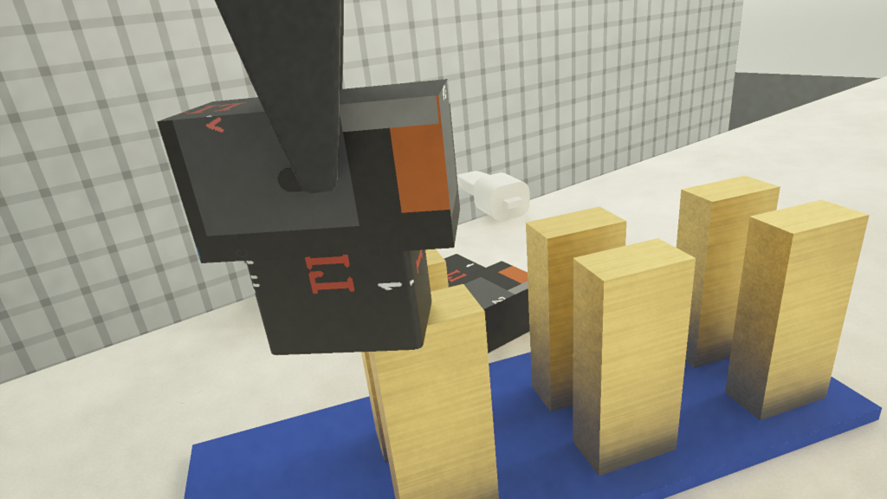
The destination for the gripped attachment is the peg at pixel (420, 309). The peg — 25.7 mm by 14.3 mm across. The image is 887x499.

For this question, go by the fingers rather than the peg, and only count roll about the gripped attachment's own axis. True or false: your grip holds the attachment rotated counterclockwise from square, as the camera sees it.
False
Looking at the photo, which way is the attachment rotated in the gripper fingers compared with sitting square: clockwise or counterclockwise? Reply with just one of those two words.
clockwise
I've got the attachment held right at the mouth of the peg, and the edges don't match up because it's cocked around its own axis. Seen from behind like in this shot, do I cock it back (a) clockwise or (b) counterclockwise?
b
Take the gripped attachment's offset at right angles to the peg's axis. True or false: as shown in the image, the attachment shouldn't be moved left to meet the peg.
True
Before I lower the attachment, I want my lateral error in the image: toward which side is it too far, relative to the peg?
The left.
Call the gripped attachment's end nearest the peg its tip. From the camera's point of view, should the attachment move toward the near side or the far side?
Toward the far side.
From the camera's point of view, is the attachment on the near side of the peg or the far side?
The near side.
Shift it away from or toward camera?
Away
